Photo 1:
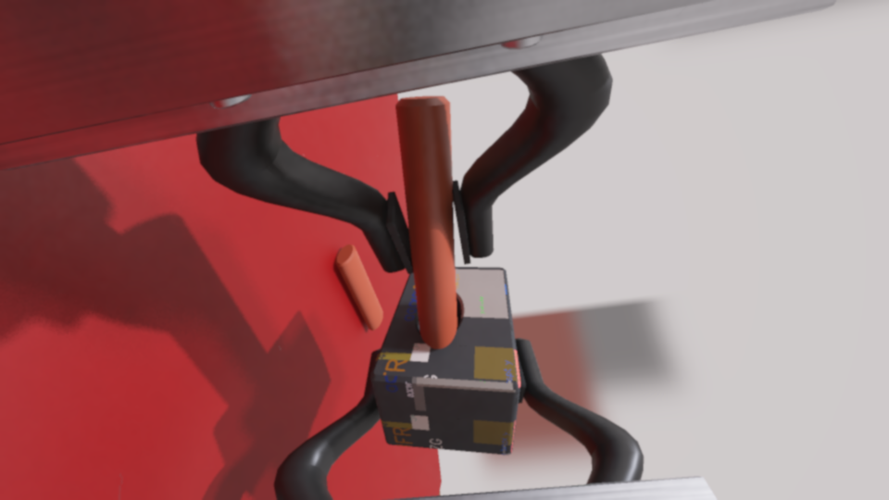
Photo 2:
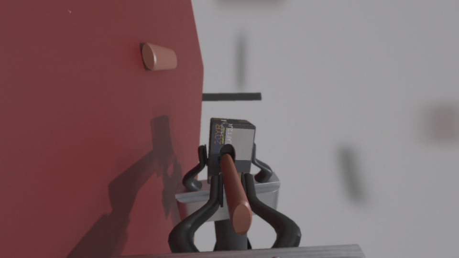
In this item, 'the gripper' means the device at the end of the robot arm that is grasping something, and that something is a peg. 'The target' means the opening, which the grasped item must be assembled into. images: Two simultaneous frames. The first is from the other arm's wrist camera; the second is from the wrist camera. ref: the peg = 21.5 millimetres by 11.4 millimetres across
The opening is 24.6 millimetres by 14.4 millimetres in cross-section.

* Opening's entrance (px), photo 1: (439,311)
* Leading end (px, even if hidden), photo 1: (438,325)
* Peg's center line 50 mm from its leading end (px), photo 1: (426,157)
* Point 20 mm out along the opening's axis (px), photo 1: (436,258)
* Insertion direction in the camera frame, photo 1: [0.04, 0.87, 0.49]
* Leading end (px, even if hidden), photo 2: (226,164)
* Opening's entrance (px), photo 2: (226,157)
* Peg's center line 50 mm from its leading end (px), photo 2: (237,203)
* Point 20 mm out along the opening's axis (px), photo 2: (230,168)
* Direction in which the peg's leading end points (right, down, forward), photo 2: [-0.15, -0.24, 0.96]
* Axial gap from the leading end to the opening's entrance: 0.2 mm
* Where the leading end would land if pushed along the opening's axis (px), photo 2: (226,164)
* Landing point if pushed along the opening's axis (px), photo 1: (438,325)
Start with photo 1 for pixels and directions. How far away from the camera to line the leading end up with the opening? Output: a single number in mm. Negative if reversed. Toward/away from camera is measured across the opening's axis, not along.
6.7
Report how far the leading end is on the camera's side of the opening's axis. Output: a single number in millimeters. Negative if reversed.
6.7
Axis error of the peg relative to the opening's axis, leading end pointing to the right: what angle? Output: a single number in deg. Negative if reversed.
0
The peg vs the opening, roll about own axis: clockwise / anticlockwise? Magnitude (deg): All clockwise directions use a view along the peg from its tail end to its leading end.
Anticlockwise, 8°
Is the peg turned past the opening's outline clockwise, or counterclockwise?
counterclockwise
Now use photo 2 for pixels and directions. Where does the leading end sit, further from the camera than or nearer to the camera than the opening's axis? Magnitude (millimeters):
Further, 6.4 mm
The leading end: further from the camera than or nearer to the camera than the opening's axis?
Further
